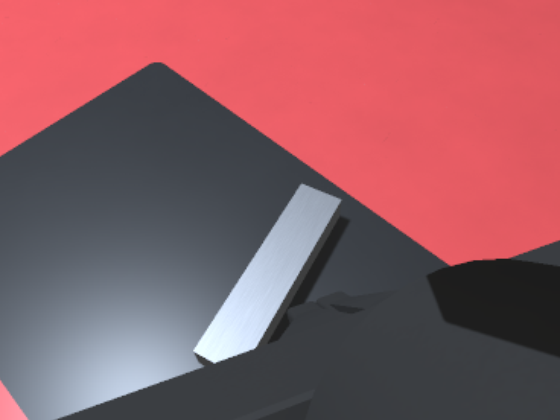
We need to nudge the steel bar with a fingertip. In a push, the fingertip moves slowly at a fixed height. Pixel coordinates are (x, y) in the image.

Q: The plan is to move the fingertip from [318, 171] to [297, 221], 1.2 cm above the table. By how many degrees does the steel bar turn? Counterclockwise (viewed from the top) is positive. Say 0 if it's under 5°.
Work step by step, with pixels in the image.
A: In the image, it goes mostly down.
The center of mass is at [274, 276].
The push's line passes through the center of mass.
Pushing down, through the center of mass, slides it with almost no turn.
Answer: 0
